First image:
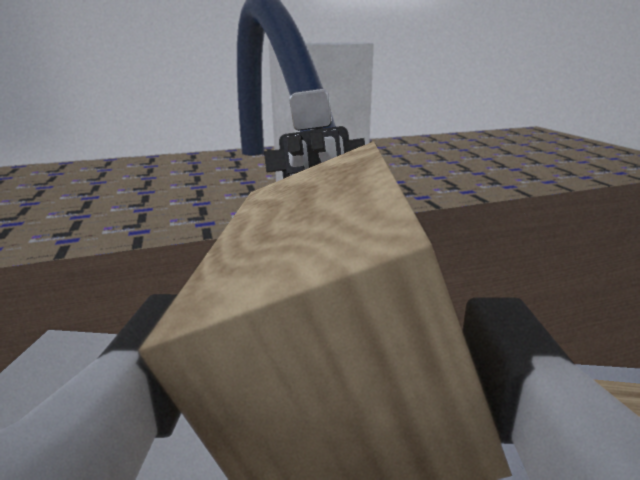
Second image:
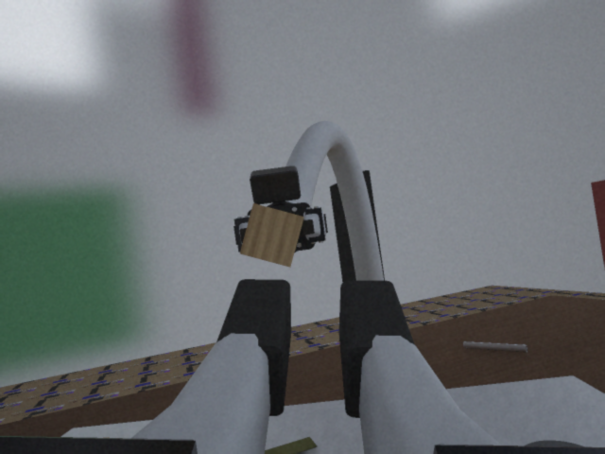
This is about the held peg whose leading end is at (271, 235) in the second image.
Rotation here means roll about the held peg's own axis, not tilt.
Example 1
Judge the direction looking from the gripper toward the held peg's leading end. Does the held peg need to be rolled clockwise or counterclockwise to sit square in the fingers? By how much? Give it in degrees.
Clockwise, 23°

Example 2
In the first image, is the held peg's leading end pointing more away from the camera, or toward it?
Away

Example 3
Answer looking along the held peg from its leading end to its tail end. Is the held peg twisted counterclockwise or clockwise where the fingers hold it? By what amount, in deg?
Clockwise, 23°

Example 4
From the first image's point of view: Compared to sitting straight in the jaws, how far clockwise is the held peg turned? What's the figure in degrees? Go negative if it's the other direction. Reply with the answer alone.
-23

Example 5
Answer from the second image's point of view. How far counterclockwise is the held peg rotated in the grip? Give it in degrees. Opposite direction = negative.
-23
